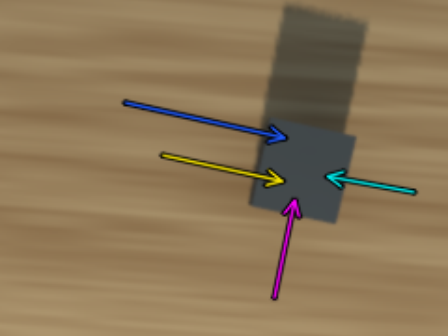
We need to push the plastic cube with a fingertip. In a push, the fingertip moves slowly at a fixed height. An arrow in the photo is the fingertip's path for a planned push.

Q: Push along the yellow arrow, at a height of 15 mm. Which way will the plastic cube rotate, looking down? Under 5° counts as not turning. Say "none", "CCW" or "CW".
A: CCW
